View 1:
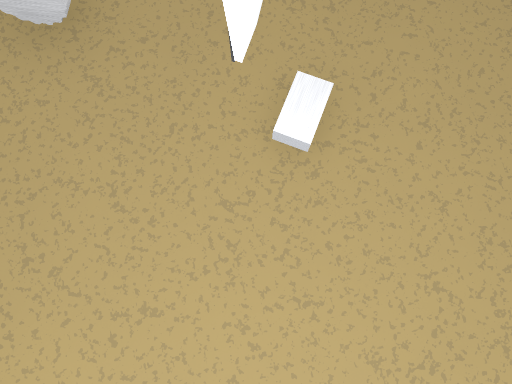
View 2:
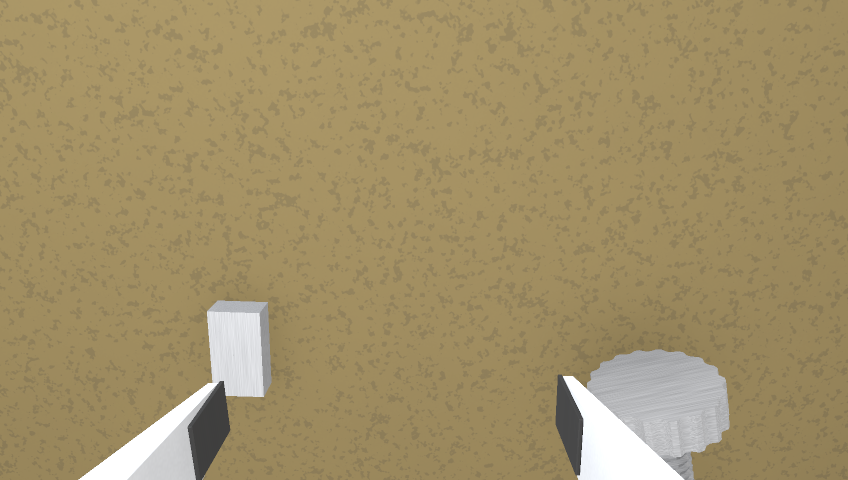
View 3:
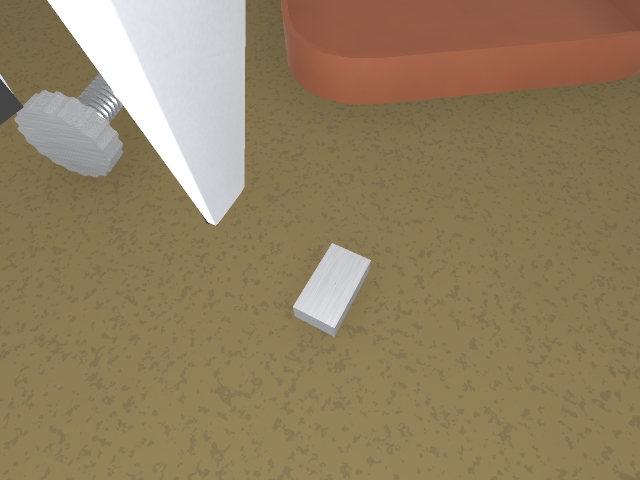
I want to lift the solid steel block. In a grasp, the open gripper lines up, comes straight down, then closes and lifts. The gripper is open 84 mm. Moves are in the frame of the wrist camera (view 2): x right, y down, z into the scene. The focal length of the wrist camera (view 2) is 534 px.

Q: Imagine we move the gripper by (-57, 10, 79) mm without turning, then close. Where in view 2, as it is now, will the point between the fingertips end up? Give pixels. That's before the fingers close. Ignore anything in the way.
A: (261, 367)

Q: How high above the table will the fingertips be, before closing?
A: 8 mm

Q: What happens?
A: It's held firmly, and lifts cleanly.

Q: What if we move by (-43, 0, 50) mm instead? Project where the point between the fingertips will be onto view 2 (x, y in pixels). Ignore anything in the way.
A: (275, 359)

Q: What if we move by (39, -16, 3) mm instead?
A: (540, 336)

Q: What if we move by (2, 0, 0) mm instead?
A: (397, 402)

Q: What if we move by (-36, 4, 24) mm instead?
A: (275, 390)
